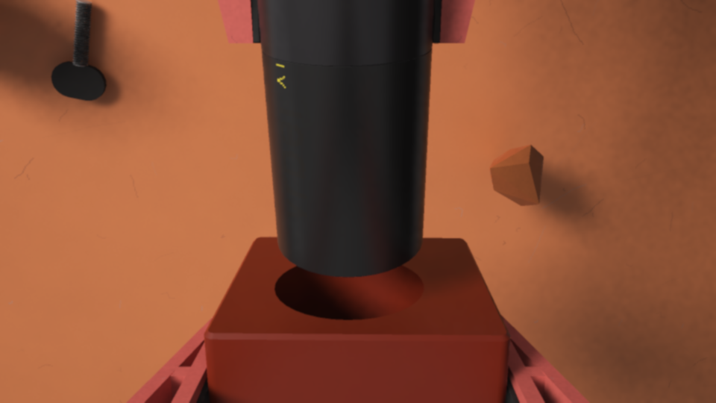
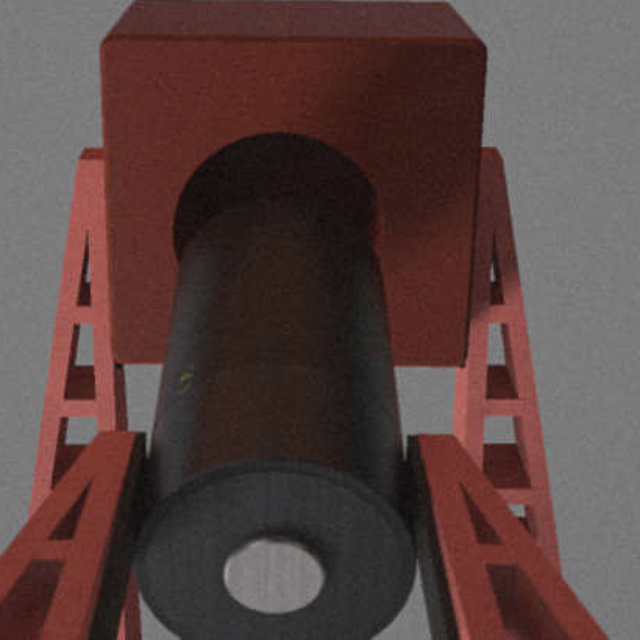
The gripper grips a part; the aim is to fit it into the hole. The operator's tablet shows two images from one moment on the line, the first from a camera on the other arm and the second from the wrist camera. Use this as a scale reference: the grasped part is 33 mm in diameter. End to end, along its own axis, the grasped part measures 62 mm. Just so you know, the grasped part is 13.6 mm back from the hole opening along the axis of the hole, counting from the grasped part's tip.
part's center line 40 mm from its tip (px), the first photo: (347, 61)
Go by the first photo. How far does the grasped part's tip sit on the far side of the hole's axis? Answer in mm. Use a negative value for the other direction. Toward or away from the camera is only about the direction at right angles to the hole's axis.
-4
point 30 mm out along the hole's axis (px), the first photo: (348, 163)
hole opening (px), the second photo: (278, 235)
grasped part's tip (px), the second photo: (280, 287)
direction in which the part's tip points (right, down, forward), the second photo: [0.01, -0.49, 0.87]
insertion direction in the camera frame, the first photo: [0.00, 0.96, 0.29]
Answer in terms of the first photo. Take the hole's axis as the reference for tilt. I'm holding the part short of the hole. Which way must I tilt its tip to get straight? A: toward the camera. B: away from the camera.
A
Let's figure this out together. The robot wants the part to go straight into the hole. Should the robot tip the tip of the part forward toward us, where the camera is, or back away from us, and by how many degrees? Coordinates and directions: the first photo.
Forward toward us, 11 degrees.
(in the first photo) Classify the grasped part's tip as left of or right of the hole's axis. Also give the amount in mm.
0 mm
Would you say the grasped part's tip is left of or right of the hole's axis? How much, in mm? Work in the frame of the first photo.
0 mm
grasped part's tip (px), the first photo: (350, 237)
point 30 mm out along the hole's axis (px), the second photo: (277, 303)
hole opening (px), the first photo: (349, 284)
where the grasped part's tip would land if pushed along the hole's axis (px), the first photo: (350, 291)
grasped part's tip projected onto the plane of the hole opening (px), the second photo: (280, 257)
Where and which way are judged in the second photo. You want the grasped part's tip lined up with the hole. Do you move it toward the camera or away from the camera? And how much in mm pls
toward, 4 mm
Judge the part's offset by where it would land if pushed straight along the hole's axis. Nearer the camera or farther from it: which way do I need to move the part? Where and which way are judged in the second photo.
Nearer the camera.
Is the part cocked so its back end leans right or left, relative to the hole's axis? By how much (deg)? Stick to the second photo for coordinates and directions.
0 deg
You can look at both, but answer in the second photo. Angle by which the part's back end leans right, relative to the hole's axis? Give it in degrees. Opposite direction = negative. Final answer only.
0
